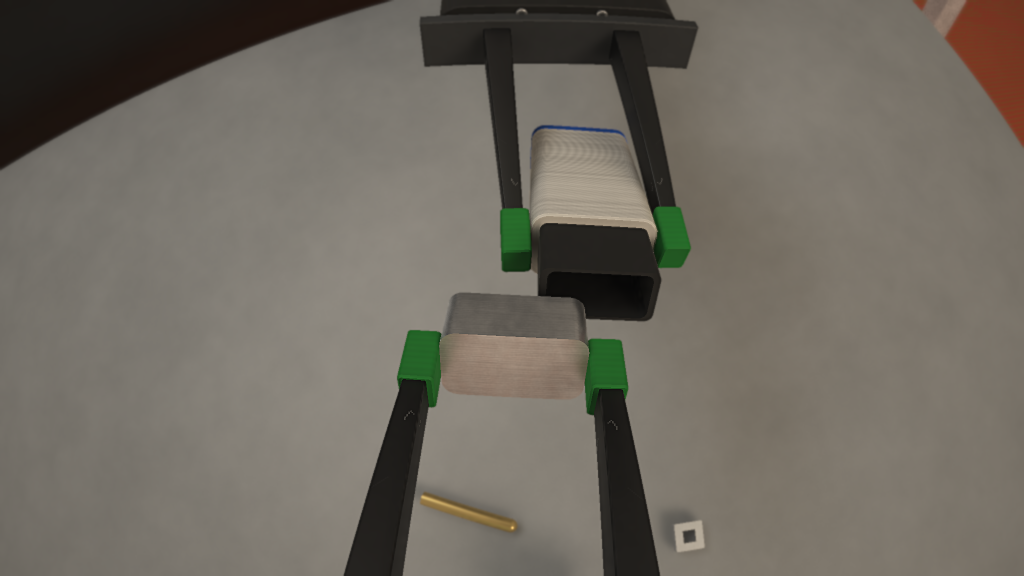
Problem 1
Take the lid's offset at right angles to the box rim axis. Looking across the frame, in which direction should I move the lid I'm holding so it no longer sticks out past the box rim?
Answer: To the right.

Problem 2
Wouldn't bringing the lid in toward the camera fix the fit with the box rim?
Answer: Yes

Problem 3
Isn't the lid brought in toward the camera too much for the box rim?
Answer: No

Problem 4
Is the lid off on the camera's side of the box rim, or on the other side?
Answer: the other side

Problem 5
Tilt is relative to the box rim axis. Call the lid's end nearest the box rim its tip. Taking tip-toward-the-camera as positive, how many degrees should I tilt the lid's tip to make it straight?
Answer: 3 degrees

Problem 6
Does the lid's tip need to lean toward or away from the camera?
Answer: It needs to lean toward the camera.
